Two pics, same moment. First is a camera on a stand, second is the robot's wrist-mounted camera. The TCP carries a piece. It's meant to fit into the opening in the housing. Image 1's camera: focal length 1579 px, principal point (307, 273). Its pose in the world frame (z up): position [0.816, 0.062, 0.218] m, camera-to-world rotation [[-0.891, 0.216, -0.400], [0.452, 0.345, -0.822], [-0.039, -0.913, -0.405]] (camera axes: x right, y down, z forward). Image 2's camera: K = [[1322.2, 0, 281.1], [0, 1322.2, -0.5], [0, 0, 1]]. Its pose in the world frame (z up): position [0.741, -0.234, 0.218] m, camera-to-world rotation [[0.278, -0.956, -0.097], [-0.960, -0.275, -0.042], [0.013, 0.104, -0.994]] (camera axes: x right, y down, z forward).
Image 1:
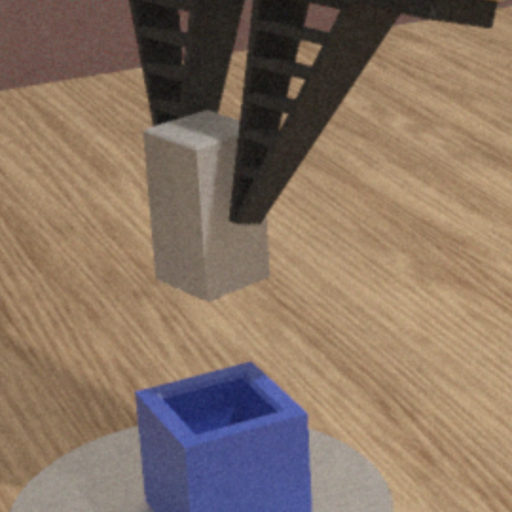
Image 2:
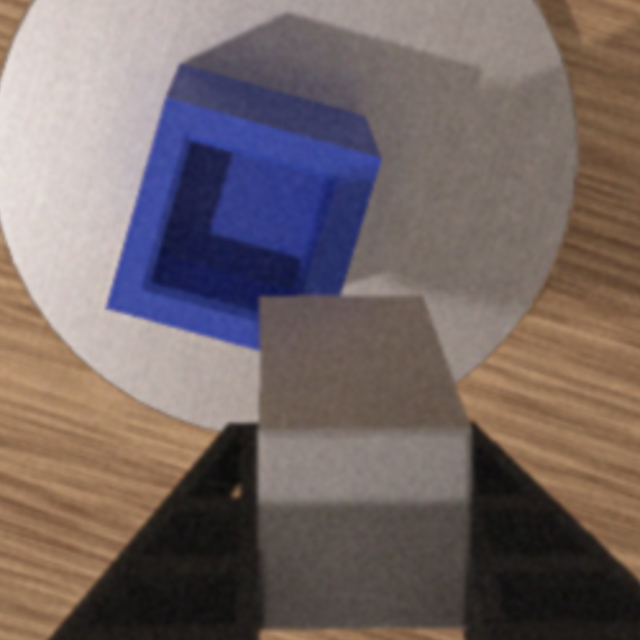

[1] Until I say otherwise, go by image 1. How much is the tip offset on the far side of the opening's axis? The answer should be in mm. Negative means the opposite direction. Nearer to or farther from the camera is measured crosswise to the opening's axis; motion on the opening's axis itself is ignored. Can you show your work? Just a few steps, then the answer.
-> Image 1: tip at (212, 279), opening at (219, 402)
Image 2: tip at (340, 373), opening at (242, 234)
Let g be the gap along the axis, d the offset away from image 1's camera, and s the offset to the right in image 1
s ≈ 0.4 mm
In image 1 it looks 29.5 mm out along the axis: 0.88 g + 0.48 d = 29.5
In image 2 it looks 12.8 mm across the axis (right is positive): 0.82 d - 0.57 s = 12.8
Solving: g = 24.9 mm, d = 15.9 mm
=> 15.9
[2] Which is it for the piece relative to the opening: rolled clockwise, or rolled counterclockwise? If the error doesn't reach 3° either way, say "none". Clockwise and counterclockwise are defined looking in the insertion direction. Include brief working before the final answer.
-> Across its tip, its midline runs from (182, 291) to (241, 267)
Matched to the opening, that would run from (177, 288) to (247, 271)
So it's rolled about 16° counterclockwise
=> counterclockwise
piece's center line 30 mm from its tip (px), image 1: (204, 162)
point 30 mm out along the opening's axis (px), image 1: (211, 287)
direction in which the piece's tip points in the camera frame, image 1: [0.04, 0.91, 0.40]
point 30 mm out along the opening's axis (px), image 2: (238, 306)
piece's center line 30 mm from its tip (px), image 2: (358, 490)
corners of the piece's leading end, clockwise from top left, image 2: (264, 299), (417, 298), (416, 445), (264, 446)
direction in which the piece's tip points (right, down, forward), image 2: [-0.01, -0.10, 0.99]
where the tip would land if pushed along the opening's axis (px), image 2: (330, 304)
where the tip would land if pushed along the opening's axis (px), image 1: (219, 371)
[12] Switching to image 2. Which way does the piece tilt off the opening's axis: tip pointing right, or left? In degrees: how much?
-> 0°
